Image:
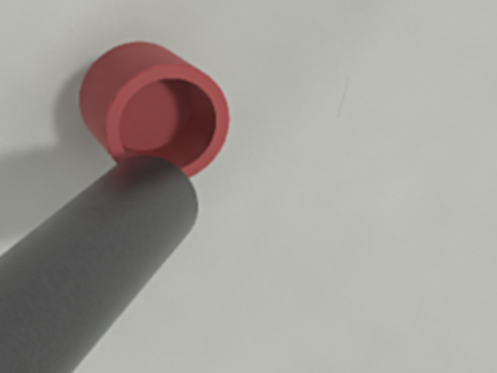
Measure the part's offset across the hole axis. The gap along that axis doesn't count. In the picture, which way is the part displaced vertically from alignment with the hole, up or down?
Down
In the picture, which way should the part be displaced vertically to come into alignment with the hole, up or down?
Up
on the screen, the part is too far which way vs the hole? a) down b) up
a
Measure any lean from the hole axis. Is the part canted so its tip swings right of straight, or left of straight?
Right
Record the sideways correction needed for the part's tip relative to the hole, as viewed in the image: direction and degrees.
Left, 33°
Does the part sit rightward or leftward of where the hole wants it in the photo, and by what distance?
Leftward, 4.9 mm
